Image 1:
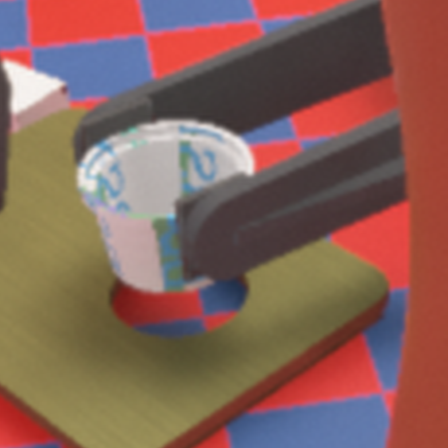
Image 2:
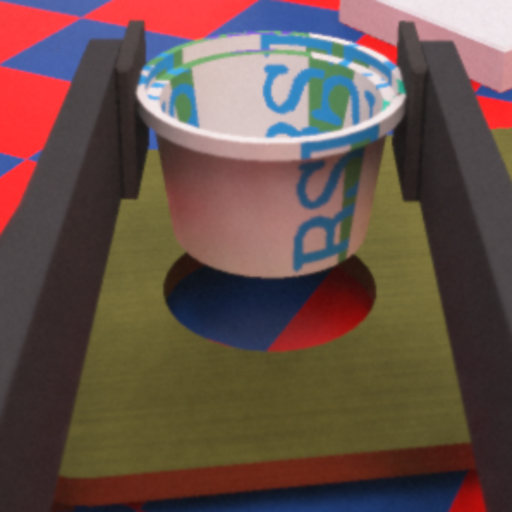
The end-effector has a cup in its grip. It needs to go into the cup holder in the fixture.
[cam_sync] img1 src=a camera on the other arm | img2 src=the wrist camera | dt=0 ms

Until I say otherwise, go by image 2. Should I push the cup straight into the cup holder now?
Yes. It's lined up and straight, so slide it straight in.
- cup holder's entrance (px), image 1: [179, 291]
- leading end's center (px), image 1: [175, 253]
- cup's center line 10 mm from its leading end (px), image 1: [170, 208]
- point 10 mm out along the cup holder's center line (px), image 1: [174, 247]
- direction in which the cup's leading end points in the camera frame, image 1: [0.04, 0.81, 0.58]
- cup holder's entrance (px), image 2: [269, 285]
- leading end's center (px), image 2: [270, 223]
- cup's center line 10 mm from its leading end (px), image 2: [270, 147]
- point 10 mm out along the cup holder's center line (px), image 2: [270, 214]
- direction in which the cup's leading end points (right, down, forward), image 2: [0.00, 0.91, 0.41]
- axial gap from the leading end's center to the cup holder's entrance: 9 mm
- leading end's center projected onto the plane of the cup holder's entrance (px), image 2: [269, 285]
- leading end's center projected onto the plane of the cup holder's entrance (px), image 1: [179, 291]
